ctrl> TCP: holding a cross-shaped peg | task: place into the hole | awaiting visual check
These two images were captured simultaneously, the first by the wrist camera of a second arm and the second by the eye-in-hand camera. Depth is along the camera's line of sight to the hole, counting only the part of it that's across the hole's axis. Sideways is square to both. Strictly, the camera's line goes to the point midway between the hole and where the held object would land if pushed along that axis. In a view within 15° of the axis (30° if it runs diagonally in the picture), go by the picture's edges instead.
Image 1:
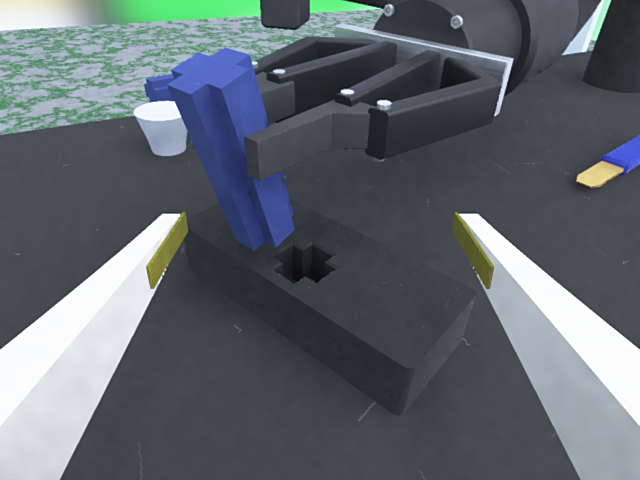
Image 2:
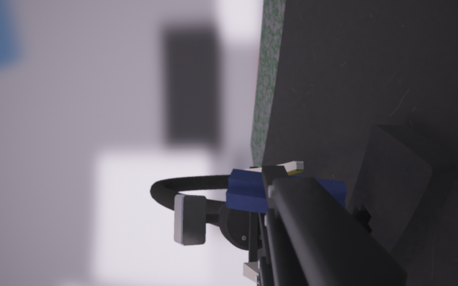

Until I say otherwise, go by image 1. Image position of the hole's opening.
(303, 261)

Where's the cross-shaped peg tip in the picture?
(264, 226)

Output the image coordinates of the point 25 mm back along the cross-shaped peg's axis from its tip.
(247, 178)

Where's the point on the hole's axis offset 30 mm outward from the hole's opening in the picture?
(305, 196)

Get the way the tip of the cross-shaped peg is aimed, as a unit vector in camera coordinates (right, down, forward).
[0.14, 0.65, 0.75]

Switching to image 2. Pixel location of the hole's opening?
(359, 224)

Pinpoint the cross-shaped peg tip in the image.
(341, 201)

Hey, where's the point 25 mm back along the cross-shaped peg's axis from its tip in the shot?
(299, 197)

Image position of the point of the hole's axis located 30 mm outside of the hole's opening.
(316, 231)

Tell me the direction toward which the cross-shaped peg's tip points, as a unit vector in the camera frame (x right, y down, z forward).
[0.96, 0.10, -0.24]

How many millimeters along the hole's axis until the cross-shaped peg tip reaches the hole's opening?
14.3 mm

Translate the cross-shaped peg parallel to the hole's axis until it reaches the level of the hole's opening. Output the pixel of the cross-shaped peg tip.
(360, 199)

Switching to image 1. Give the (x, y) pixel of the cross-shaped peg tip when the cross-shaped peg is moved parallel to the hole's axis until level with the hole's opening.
(265, 255)

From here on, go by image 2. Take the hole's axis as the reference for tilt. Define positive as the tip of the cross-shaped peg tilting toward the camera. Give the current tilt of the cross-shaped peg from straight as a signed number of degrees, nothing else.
12.8

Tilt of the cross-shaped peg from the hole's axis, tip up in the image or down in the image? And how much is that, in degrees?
11.9° down

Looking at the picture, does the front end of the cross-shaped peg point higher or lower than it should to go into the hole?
lower

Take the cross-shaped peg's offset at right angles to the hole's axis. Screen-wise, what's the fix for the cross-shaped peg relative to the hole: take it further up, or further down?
Take it further down on the screen.

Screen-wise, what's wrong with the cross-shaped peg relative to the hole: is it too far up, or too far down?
It's too far up on the screen.

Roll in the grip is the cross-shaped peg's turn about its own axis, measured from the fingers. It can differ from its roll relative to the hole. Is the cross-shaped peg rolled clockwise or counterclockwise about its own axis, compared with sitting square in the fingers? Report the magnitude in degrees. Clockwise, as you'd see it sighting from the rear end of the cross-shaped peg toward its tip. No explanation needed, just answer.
0.1° clockwise

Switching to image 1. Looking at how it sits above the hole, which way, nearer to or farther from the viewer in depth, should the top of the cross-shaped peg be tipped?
Away from the viewer

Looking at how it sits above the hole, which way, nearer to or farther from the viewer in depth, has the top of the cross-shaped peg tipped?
Toward the viewer
